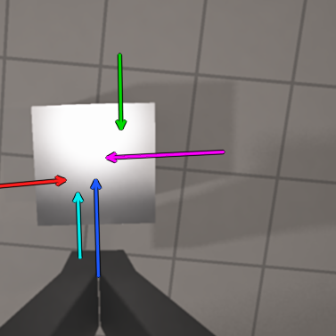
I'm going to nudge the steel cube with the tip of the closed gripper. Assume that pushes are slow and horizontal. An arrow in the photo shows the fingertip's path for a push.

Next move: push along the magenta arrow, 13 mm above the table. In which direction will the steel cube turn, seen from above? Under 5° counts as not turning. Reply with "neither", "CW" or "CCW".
neither
